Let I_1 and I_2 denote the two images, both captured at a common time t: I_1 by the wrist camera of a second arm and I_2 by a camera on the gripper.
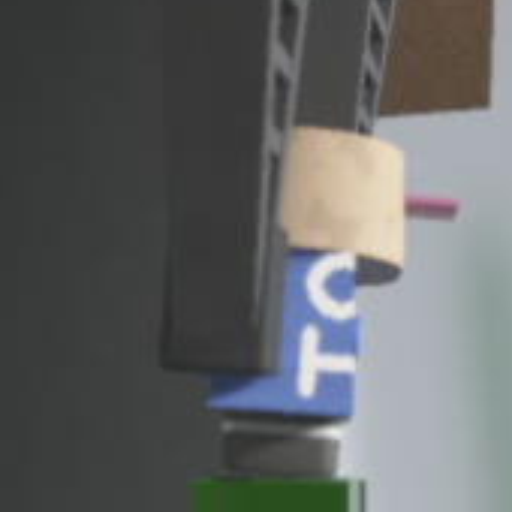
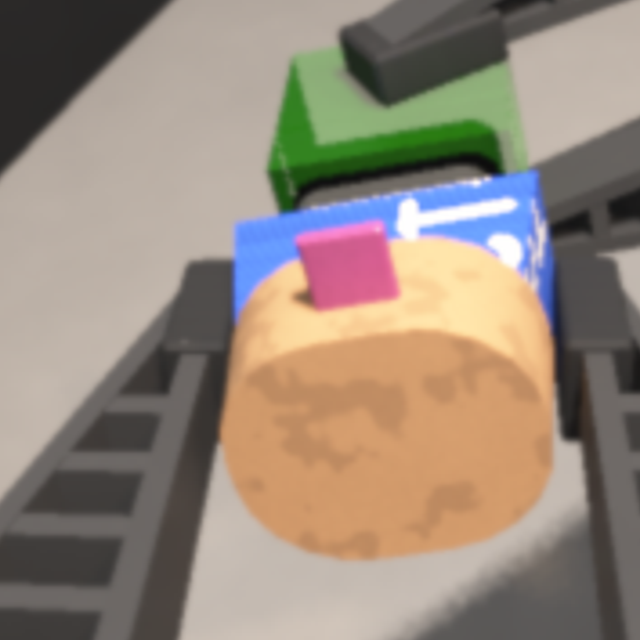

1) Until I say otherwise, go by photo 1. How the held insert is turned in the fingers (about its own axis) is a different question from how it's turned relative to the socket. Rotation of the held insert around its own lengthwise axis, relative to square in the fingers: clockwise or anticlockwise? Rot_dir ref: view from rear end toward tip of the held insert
Anticlockwise

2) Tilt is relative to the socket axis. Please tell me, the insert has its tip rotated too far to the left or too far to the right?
Too far to the left.

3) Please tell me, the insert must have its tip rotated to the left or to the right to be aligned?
To the right.
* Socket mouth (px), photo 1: x=282, y=478
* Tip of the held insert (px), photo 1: x=281, y=473
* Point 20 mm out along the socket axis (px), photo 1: x=282, y=299
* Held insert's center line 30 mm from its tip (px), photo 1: x=301, y=208
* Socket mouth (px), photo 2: x=405, y=225
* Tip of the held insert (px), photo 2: x=401, y=230
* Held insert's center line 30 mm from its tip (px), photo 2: x=389, y=408
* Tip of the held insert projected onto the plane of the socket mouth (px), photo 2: x=401, y=226
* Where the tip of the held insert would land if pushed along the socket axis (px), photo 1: x=281, y=478

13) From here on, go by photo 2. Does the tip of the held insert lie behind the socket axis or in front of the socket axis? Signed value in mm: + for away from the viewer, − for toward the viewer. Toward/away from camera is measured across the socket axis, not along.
0.2
